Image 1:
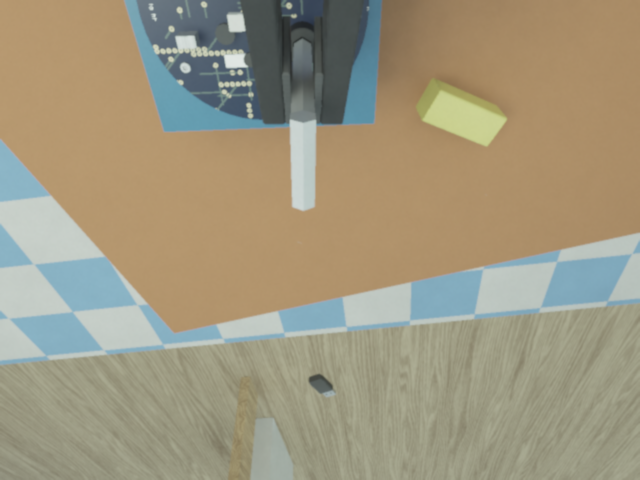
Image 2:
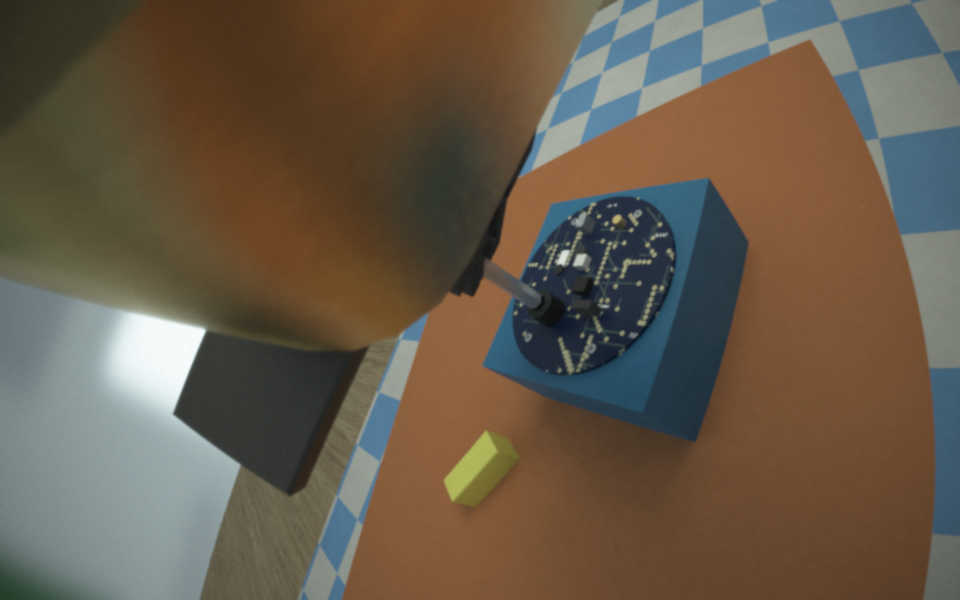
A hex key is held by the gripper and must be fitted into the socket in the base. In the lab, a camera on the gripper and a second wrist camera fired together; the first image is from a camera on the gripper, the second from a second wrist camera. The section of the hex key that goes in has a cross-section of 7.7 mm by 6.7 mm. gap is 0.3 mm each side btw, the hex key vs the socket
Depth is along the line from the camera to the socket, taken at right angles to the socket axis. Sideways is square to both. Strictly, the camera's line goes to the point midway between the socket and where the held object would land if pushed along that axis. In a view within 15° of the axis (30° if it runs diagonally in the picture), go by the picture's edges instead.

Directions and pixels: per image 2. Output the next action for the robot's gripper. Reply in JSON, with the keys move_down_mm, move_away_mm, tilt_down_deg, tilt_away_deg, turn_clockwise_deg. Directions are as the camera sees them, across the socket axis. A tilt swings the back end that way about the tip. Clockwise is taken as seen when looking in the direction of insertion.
{"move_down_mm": 0.0, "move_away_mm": 0.1, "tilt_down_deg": 0, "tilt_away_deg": 0, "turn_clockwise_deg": -3}
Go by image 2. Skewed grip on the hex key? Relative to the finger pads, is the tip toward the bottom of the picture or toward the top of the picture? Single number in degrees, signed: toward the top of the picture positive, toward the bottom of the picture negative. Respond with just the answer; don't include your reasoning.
0.0
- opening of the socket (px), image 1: (302, 47)
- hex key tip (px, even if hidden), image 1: (302, 48)
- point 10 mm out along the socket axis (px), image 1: (302, 56)
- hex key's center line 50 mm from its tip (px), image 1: (302, 101)
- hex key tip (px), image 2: (536, 301)
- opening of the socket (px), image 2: (538, 303)
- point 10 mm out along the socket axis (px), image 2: (522, 292)
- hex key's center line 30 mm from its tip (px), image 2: (486, 268)
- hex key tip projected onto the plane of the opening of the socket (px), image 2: (538, 303)
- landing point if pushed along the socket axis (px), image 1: (302, 47)
